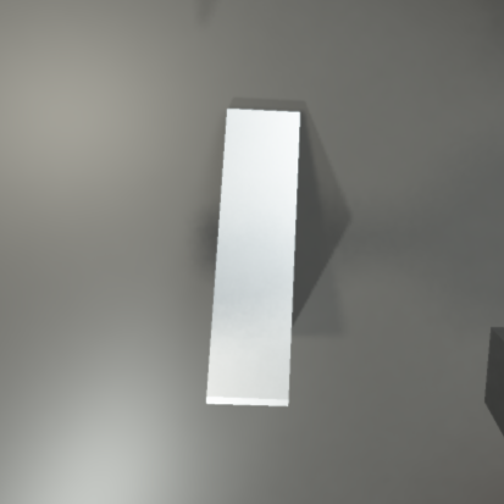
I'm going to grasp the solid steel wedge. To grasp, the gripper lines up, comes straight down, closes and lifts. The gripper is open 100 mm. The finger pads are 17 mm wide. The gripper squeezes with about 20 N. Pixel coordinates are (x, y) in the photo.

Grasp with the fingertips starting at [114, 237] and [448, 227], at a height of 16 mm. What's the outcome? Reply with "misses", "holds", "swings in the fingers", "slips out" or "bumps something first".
holds
